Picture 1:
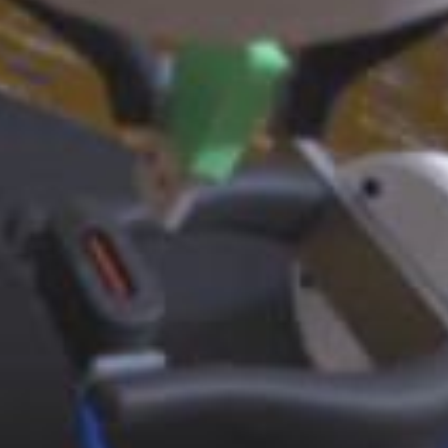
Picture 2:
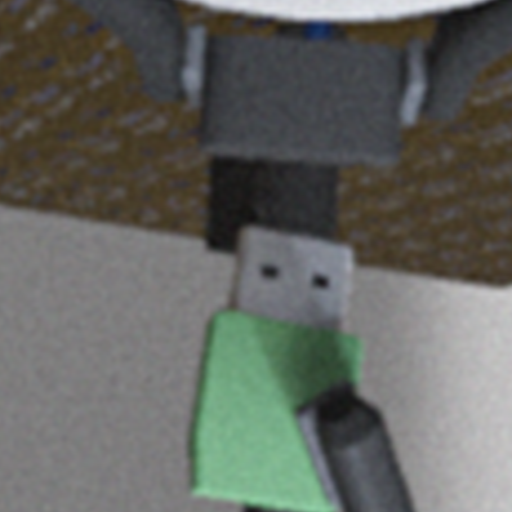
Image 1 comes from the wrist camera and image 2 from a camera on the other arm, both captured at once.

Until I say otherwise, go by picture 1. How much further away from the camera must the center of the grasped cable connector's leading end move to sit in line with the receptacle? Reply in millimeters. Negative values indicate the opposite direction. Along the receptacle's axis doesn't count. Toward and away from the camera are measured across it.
-4.4

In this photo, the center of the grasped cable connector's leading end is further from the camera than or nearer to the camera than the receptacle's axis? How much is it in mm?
4.4 mm further

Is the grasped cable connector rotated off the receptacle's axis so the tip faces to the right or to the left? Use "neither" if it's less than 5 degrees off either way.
left

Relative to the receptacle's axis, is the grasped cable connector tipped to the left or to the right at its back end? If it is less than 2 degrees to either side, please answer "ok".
right

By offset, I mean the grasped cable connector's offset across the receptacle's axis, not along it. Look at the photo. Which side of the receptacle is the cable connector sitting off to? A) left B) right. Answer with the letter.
B

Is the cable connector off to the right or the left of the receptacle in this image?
The right

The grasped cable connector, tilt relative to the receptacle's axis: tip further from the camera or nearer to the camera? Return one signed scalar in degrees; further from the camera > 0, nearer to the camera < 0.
-13

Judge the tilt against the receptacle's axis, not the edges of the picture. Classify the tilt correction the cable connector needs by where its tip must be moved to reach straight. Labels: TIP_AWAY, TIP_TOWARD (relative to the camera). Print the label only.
TIP_AWAY

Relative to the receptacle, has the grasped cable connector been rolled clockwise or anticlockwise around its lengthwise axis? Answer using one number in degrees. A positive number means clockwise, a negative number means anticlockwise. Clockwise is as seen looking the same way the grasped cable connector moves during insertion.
13

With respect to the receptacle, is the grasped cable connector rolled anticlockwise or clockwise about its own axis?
clockwise

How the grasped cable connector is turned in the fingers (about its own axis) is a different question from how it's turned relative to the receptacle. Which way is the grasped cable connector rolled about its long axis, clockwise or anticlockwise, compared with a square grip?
anticlockwise
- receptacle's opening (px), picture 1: (107, 261)
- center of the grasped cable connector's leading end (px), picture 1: (152, 200)
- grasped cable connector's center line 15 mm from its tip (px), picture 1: (194, 127)
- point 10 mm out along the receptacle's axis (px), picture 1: (120, 218)
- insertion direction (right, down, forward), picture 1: [-0.25, 0.80, 0.55]
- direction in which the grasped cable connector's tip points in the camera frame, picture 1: [-0.46, 0.82, 0.33]
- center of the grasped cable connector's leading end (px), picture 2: (296, 240)
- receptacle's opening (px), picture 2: (309, 158)
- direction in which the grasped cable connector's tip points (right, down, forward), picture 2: [0.13, -0.89, 0.44]
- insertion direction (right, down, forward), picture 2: [0.07, -0.98, 0.17]
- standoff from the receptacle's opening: 11.9 mm
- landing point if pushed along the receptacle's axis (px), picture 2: (302, 153)
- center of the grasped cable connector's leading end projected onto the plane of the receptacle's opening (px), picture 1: (136, 251)

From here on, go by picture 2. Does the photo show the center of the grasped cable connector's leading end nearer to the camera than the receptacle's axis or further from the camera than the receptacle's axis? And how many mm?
6.0 mm nearer

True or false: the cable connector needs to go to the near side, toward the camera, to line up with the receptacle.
False
